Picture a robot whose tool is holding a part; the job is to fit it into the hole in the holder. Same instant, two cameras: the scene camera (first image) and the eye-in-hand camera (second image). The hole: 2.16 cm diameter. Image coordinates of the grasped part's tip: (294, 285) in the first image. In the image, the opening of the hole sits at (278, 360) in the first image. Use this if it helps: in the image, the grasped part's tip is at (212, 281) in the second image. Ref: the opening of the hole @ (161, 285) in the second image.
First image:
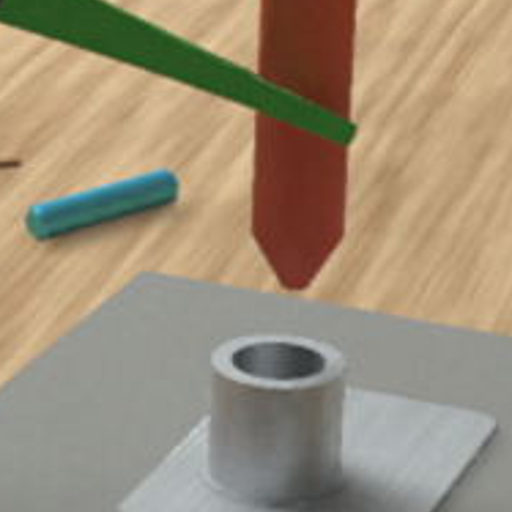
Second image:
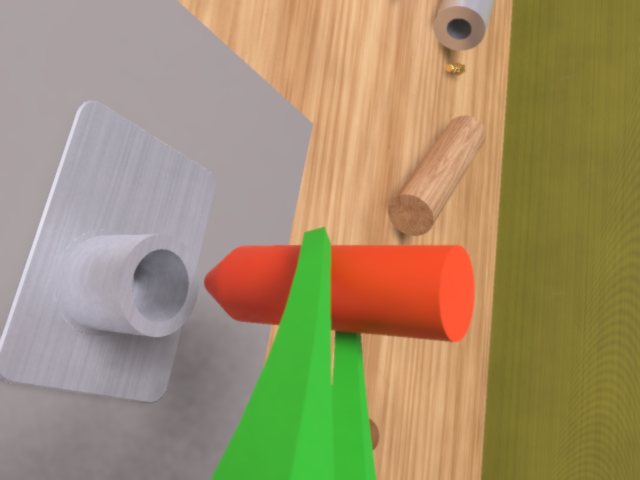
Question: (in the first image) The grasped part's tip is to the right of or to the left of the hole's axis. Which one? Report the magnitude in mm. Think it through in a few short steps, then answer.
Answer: Tip at (294, 285), hole at (278, 360)
Gap along the axis ≈ 17.9 mm
Pushed straight in, it lands at (291, 358)
Its miss has a component of 12.6 px to the right
Scale that way ≈ 4.44 px/mm
Offset = 12.6 / 4.44 = 2.8 mm
Answer: 2.8 mm right

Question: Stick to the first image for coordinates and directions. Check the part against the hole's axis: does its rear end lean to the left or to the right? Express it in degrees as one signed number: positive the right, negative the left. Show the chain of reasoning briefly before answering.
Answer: Tip at (294, 285)
50 mm back along its center line: (305, 70)
If it were straight, that would be at (305, 70)
The difference has a component of 0.0 px to the right
At about 4.62 px/mm, that's 0.0 / 4.62 = 0.0 mm
Its rear end leans asin(0.0 / 50) = 0° that way
Answer: 0

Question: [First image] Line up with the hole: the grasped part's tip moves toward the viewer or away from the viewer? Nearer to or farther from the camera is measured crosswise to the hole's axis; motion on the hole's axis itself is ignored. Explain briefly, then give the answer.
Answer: The first image: tip at (294, 285), hole at (278, 360)
The second image: tip at (212, 281), hole at (161, 285)
Let g be the gap along the axis, d the offset away from the first image's camera, and s the offset to the right in the first image
s ≈ 2.8 mm
In the first image it looks 17.0 mm out along the axis: 0.92 g + 0.39 d = 17.0
In the second image it looks -1.8 mm across the axis (down is positive): -0.99 d - 0.11 s = -1.8
Solving: g = 17.8 mm, d = 1.5 mm
Answer: toward
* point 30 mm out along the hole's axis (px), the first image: (284, 236)
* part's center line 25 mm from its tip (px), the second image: (281, 285)
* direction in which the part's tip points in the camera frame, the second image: [-0.83, 0.01, 0.56]
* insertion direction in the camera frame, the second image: [-0.83, 0.01, 0.56]
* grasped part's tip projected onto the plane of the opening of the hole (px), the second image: (169, 279)
